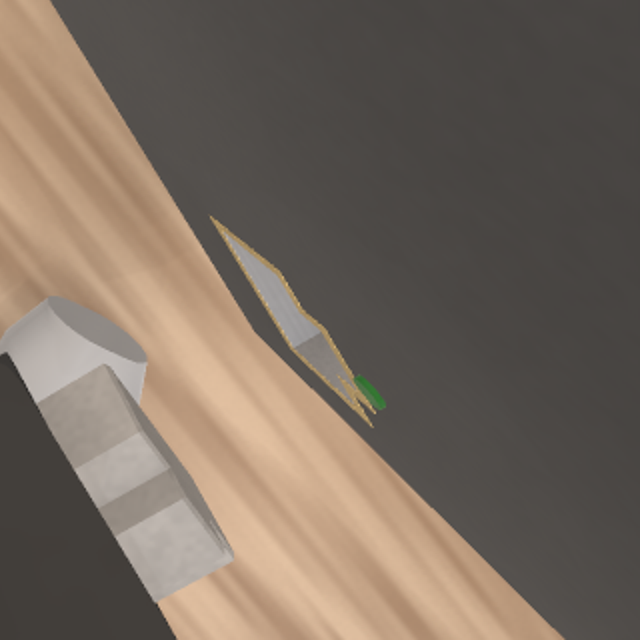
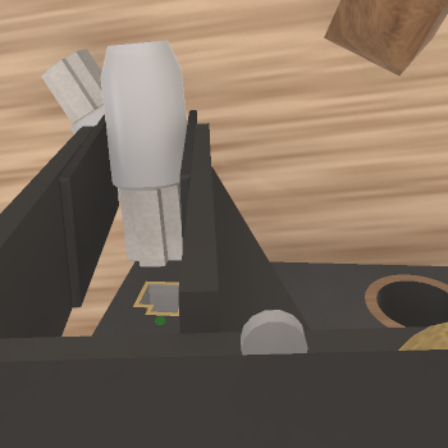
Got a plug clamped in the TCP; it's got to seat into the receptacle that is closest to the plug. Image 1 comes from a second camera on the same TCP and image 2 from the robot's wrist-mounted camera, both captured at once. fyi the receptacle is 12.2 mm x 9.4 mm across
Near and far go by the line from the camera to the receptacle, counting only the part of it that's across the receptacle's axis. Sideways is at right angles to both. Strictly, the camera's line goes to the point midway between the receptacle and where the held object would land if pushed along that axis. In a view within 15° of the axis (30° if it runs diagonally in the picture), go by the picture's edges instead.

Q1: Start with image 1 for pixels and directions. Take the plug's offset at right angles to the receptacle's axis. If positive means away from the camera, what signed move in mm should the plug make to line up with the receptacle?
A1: +4.2 mm

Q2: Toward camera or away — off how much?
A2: 4.2 mm toward the camera.

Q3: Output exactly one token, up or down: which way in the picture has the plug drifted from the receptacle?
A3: down

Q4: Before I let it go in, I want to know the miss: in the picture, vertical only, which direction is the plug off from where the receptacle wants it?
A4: Down

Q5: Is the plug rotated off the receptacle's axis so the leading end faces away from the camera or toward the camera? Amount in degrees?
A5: Toward, 4°
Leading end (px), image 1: (169, 455)
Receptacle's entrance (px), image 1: (286, 314)
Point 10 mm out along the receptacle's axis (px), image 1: (167, 384)
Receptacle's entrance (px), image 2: (171, 294)
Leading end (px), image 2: (160, 253)
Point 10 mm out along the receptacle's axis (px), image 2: (167, 251)
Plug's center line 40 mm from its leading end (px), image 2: (139, 54)
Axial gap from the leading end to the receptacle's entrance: 12.7 mm
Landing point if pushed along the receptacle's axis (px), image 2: (165, 311)
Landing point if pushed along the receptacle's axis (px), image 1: (337, 358)

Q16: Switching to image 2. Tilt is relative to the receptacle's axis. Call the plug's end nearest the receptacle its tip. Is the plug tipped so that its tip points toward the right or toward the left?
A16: Its tip points toward the right.

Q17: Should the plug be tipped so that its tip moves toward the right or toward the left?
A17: Its tip should move toward the left.

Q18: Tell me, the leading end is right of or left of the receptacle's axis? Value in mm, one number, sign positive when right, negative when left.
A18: -1.5
